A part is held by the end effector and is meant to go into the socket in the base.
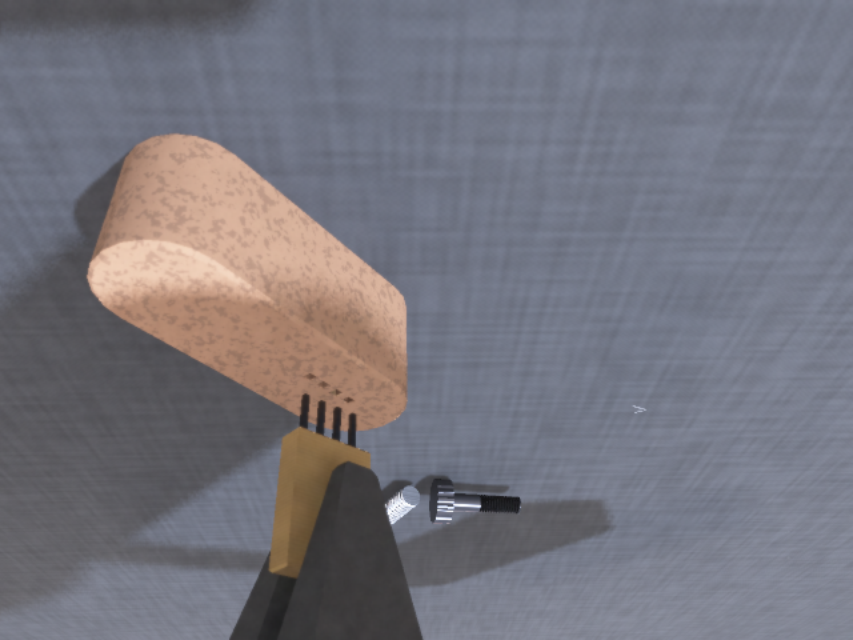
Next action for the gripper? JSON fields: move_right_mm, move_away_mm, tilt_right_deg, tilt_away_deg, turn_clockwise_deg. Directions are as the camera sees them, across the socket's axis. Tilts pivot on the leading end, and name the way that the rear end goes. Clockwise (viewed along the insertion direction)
{"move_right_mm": -0.2, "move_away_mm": 0.1, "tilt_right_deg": 0, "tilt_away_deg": 0, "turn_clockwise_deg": 11}
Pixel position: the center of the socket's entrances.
[329, 389]
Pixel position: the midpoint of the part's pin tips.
[329, 405]
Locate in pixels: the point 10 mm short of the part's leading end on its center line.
[325, 475]
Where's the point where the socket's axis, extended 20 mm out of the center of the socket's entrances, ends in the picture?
[320, 536]
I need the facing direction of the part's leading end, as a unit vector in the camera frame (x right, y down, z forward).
[-0.03, -0.80, 0.60]
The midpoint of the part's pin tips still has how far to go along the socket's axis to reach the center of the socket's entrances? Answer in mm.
2.5 mm
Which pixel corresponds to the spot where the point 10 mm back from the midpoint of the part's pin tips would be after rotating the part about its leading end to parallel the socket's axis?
[325, 475]
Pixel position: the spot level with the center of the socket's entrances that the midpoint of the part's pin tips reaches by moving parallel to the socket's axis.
[330, 388]
